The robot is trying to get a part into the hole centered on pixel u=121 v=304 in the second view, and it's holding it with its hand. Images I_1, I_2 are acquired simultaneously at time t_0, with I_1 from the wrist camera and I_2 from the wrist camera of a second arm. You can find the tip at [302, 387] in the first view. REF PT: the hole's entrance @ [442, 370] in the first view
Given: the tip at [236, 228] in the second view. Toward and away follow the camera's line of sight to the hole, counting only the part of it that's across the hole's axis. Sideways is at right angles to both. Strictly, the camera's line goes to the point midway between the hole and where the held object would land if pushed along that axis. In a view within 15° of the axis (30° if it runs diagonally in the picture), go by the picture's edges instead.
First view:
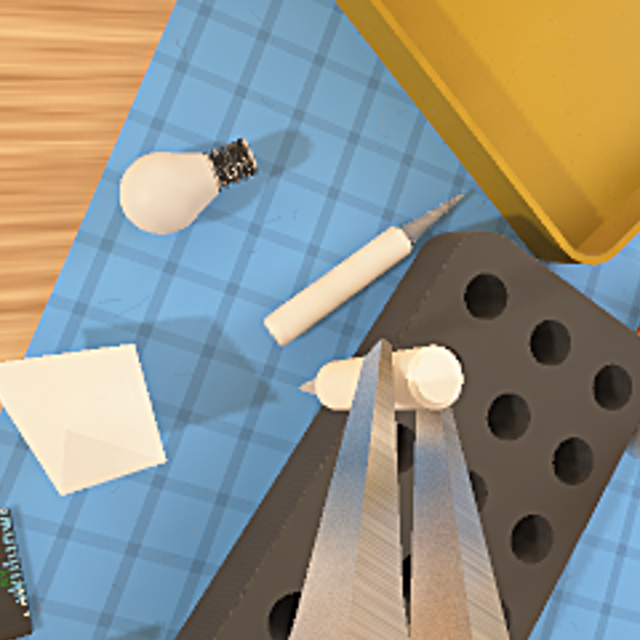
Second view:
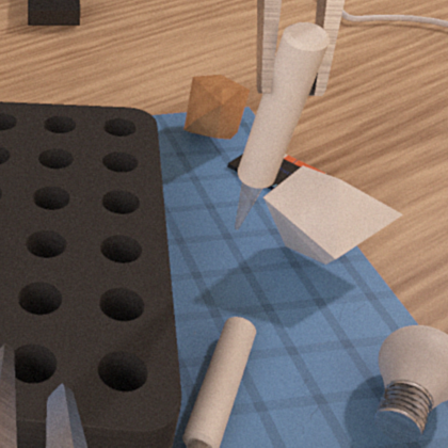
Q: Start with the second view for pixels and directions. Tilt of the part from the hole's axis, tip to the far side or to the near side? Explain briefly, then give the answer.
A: Tip at [236, 228]
50 mm back along its center line: [281, 104]
If it were straight, that would be at [272, 78]
The difference has a component of 20.7 px to the near side
At about 1.96 px/mm, that's 20.7 / 1.96 = 10.6 mm
Its back end leans asin(10.6 / 50) = 12° that way, so its tip points to the far side
Final answer: Far side
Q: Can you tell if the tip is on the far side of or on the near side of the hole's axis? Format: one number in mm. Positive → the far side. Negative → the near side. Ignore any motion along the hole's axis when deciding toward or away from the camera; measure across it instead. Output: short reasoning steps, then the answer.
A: The second view: tip at [236, 228], hole at [121, 304]
The first view: tip at [302, 387], hole at [442, 370]
Let g be the gap along the axis, d the offset away from the second view's camera, and s the offset to the right in the second view
s ≈ 27.9 mm
In the second view it looks 26.8 mm out along the axis: 0.69 g + 0.72 d - 0.07 s = 26.8
In the first view it looks 16.4 mm across the axis (down is positive): 0.93 d - 0.37 s = 16.4
Solving: g = 11.7 mm, d = 28.7 mm
Final answer: 28.7
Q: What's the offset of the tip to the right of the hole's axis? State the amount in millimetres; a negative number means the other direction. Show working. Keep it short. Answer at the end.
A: Tip at [236, 228], hole at [121, 304]
Gap along the axis ≈ 11.8 mm
Pushed straight in, it lands at [229, 257]
Its miss has a component of 97.5 px right
Scale that way ≈ 3.49 px/mm
Offset = 97.5 / 3.49 = 27.9 mm
Final answer: 27.9
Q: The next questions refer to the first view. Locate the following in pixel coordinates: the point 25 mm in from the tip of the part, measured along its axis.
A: [338, 384]
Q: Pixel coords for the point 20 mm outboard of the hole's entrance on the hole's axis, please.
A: [471, 383]
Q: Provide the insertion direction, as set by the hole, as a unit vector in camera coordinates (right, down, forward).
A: [-0.28, 0.10, 0.96]
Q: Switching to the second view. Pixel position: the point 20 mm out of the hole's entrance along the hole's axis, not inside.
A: [127, 252]
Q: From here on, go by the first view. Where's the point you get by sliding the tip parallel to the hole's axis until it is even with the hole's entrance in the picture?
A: [294, 379]
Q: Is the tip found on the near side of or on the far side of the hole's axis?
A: Near side
